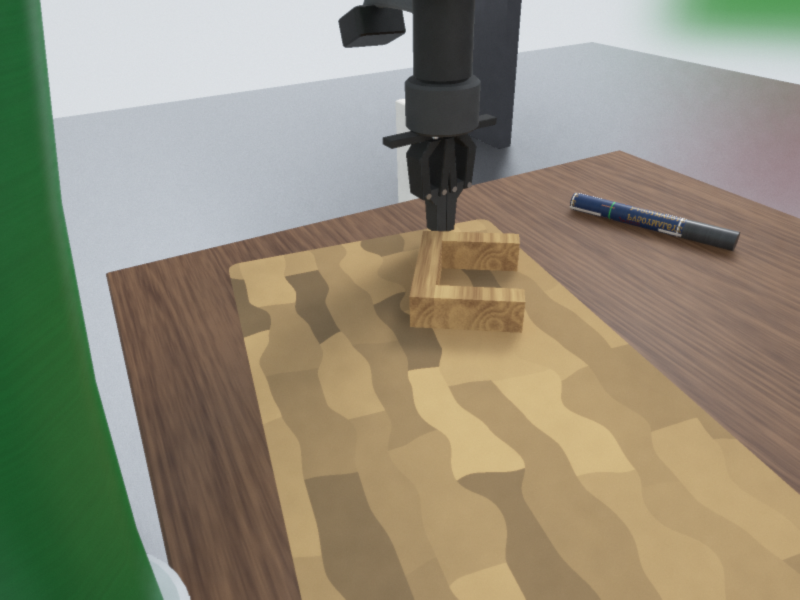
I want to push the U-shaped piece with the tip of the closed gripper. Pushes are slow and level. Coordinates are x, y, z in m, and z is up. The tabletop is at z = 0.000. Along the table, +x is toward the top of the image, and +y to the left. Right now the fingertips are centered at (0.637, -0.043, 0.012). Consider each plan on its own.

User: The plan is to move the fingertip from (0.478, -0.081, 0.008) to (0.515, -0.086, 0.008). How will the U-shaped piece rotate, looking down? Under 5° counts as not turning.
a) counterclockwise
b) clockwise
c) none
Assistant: a

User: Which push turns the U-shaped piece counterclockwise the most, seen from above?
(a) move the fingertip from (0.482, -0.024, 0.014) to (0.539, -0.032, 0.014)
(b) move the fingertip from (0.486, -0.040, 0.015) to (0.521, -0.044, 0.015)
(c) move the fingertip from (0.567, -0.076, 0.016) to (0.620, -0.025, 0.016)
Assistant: (c)

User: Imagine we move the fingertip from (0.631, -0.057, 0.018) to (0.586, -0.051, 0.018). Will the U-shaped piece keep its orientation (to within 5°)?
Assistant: Yes.

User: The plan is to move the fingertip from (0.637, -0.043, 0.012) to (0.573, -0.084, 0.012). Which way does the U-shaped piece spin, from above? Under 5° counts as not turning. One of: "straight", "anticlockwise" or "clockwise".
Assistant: clockwise

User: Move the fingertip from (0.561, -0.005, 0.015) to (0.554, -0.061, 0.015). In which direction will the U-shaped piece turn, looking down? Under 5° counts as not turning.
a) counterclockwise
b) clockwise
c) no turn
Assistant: c

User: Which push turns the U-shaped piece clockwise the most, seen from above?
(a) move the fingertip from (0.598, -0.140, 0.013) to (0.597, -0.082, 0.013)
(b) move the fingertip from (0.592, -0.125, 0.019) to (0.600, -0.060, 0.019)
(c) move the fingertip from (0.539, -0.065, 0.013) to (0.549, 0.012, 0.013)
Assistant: (c)
